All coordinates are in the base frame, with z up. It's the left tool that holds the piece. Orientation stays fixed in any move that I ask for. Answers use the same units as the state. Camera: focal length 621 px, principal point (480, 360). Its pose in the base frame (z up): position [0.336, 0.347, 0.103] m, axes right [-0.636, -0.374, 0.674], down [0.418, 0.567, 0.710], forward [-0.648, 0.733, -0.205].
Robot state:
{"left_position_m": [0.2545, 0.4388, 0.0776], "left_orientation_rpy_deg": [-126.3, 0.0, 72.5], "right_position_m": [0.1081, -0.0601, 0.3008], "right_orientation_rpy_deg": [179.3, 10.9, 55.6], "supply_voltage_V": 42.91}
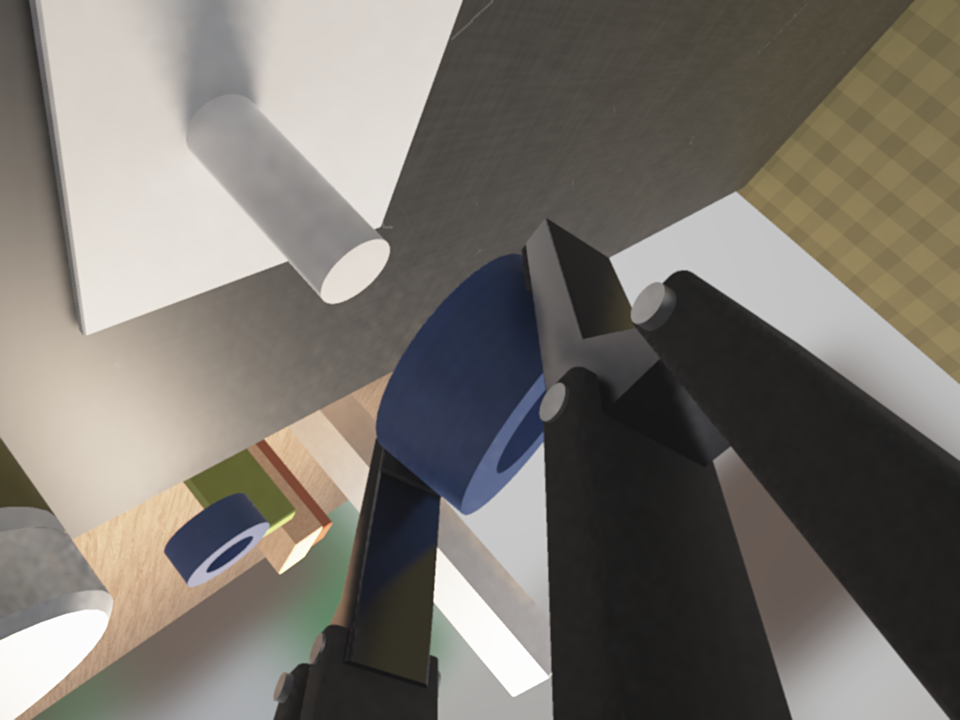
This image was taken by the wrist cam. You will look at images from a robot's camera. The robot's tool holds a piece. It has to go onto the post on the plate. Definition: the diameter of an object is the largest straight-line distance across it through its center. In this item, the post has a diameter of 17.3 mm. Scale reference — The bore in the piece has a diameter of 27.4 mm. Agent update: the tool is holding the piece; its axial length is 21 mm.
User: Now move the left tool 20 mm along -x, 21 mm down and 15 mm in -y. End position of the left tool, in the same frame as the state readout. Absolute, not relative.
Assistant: [0.2345, 0.4238, 0.0566]

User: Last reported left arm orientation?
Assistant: [-126.3, 0.0, 72.5]
